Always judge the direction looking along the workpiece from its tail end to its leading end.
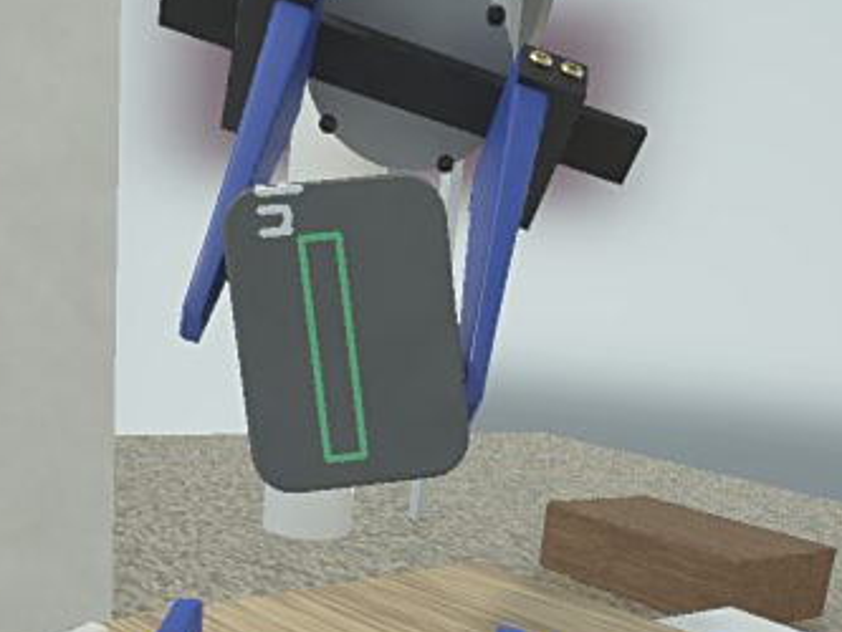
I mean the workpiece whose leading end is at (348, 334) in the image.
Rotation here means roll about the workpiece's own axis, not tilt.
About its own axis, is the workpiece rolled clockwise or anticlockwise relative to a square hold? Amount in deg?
22.8° clockwise

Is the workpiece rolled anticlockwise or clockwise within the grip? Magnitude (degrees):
22.8° clockwise
